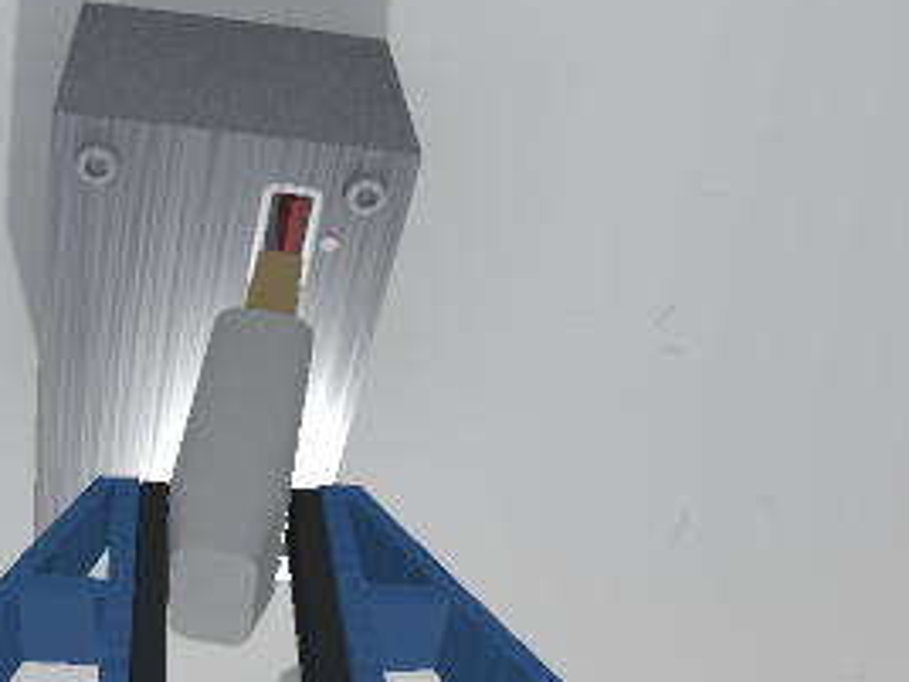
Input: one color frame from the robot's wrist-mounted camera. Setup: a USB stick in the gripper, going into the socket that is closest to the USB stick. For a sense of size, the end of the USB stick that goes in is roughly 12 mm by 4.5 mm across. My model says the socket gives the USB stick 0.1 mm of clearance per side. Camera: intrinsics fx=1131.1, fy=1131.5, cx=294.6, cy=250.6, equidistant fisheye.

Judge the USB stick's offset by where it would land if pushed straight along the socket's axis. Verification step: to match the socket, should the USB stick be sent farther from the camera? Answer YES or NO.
YES

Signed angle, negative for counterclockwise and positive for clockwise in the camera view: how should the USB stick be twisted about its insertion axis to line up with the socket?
4°

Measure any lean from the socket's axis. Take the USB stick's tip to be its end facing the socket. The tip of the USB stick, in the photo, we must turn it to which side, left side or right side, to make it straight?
left

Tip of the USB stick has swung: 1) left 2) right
2

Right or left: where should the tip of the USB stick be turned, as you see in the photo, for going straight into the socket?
left

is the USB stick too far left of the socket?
yes

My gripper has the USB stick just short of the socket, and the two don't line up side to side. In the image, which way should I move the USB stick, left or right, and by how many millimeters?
Right, 1.5 mm

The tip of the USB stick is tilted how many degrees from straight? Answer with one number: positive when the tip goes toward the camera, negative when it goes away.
-2°

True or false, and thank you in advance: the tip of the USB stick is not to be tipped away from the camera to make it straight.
True
